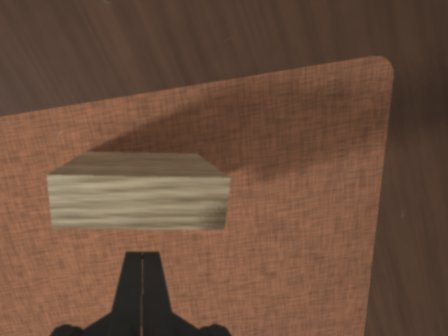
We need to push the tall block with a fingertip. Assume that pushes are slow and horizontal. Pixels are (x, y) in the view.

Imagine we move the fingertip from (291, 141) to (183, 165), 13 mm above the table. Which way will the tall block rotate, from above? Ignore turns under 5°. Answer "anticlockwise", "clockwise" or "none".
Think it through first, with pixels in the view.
In the view, it goes mostly left.
The center of mass is at (140, 182). Projected to the push's height, it's at (141, 174).
The push's line passes through the center of mass.
Pushing left, through the center of mass, slides it with almost no turn.
Answer: none
